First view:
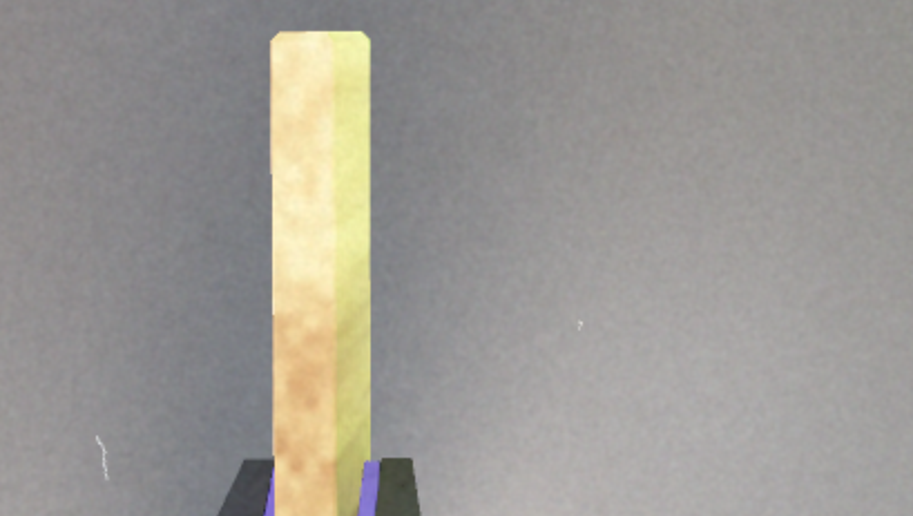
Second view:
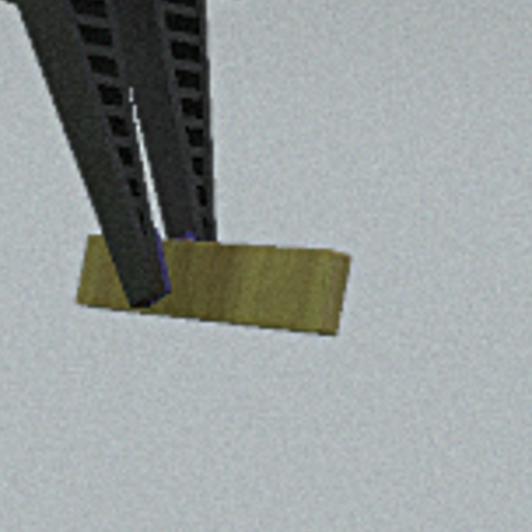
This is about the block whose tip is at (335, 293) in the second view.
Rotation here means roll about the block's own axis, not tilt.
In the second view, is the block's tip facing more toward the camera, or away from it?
toward

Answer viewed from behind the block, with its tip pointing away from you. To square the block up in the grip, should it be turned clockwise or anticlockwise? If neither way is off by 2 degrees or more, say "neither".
clockwise

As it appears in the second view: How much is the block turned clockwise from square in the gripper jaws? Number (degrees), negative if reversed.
+7

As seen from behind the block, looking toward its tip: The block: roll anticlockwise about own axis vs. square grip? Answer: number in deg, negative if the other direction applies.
+7
